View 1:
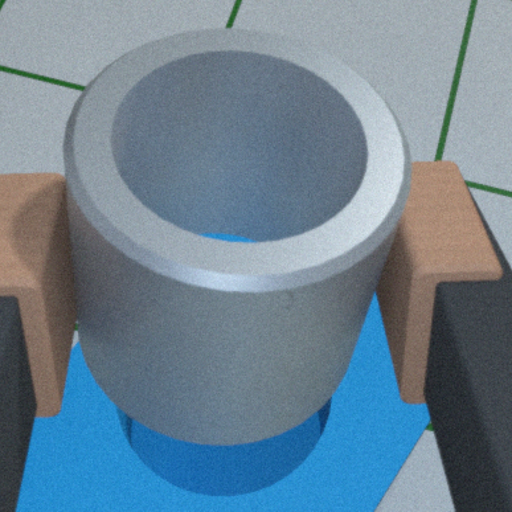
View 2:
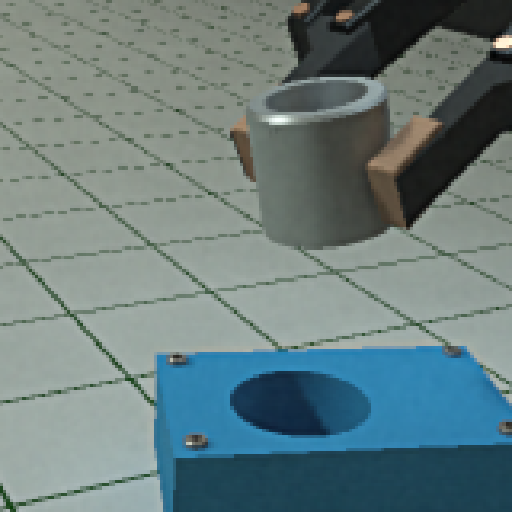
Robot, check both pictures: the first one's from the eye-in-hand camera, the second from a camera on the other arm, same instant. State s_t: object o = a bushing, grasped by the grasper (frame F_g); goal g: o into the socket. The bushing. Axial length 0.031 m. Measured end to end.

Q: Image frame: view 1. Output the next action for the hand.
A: Swing the bushing's top 6° left and 9° to the near side, pivoting on its bottom. Move the bushing 6.7 mm to the far side. Then slide it straight in.
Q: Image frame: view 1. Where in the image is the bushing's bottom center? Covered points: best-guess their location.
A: [217, 314]
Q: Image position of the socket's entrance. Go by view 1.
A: [223, 385]
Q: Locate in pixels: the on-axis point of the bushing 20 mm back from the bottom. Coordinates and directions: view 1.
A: [231, 210]
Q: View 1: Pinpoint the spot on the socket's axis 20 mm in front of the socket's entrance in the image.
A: [221, 341]
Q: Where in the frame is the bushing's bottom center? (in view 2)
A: [330, 220]
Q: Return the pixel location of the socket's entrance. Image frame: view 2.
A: [300, 402]
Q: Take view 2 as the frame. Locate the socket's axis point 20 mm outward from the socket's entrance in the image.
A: [305, 329]
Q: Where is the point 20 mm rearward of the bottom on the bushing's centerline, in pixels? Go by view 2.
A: [321, 141]
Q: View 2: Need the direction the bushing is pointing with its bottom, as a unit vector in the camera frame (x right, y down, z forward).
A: [0.15, 0.90, 0.42]
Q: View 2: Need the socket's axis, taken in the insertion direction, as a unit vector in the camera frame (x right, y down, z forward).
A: [-0.04, 0.93, 0.37]
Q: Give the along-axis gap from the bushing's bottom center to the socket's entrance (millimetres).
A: 46.6
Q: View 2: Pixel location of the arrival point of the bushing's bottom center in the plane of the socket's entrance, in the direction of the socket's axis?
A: [318, 394]
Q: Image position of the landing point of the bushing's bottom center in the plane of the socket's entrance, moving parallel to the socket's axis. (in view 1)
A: [224, 426]
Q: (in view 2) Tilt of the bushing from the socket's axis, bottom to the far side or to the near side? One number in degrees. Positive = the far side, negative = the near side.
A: 4
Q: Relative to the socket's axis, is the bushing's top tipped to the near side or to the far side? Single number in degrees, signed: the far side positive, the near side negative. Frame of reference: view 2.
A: -4
